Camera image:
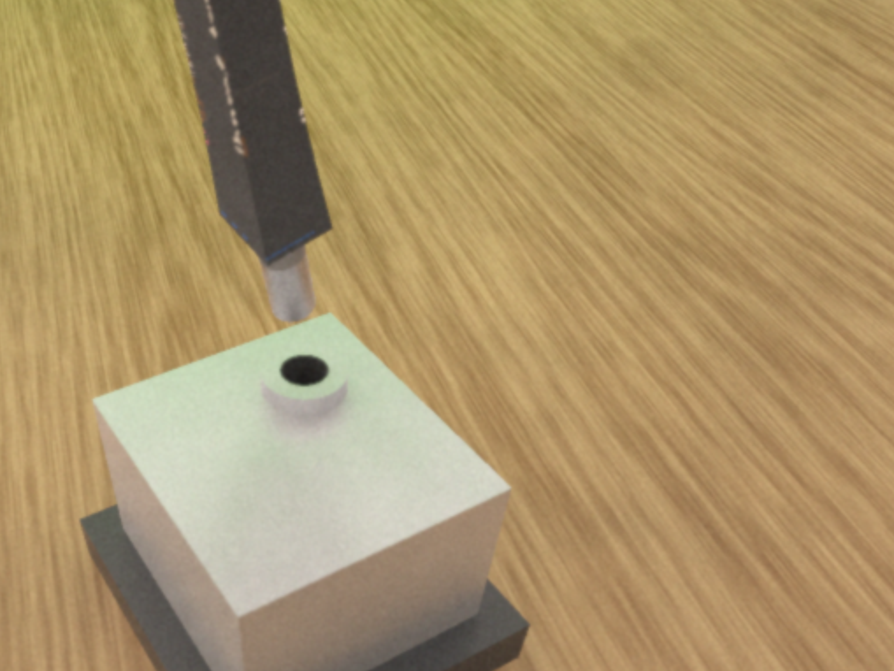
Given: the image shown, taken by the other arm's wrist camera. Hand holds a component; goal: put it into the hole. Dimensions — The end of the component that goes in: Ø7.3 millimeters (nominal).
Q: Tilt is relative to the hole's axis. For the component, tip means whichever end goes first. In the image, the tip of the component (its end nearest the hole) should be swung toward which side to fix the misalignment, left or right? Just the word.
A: left
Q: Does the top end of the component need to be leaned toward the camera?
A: No
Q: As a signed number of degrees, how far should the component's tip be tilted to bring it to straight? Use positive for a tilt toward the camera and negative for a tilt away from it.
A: +11°
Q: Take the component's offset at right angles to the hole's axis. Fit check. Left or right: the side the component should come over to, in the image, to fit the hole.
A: Right
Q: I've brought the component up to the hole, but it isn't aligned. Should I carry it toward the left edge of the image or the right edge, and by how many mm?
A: The right edge, 1.7 mm
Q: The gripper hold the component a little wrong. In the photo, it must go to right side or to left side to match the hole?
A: Right side
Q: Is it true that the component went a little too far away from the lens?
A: Yes
